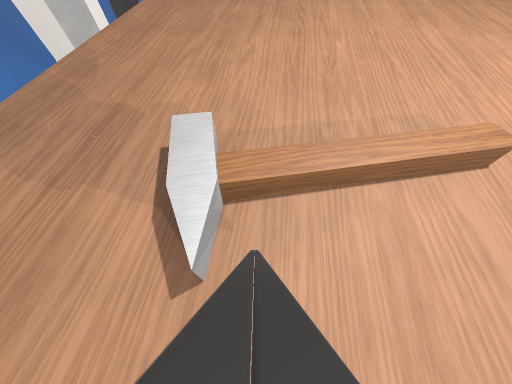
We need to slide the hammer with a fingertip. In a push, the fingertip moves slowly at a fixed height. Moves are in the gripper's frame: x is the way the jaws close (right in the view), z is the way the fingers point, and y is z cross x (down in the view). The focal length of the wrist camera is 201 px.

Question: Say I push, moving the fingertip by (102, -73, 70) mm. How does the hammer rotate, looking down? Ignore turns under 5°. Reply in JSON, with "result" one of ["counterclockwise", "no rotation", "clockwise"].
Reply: {"result": "counterclockwise"}

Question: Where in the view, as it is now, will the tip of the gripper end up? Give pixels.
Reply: (377, 138)

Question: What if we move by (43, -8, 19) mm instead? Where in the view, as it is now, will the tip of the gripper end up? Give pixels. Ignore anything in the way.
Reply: (320, 230)

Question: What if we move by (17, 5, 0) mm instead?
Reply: (283, 262)

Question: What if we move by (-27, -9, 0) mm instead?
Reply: (208, 237)

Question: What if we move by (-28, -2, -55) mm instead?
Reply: (163, 326)
